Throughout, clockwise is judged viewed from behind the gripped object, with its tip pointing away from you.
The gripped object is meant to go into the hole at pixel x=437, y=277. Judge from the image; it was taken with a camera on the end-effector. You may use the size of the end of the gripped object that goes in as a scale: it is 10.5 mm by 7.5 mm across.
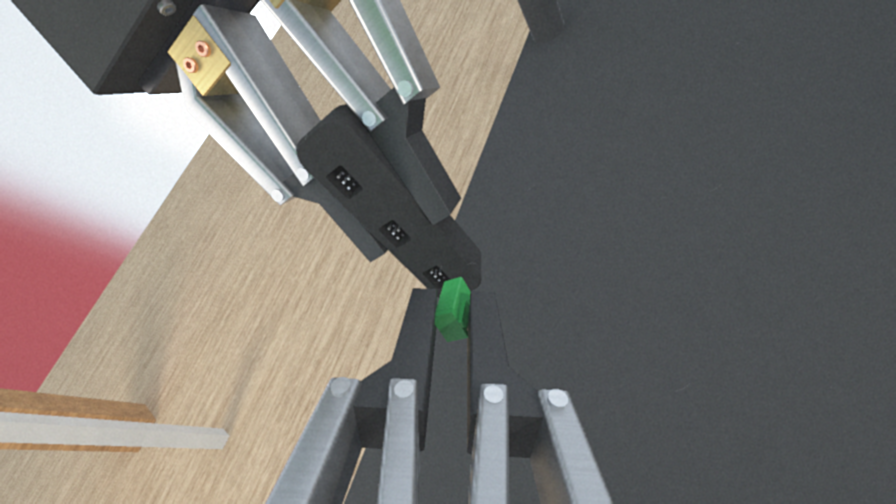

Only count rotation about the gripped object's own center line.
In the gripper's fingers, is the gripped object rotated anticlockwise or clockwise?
anticlockwise
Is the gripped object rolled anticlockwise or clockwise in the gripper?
anticlockwise
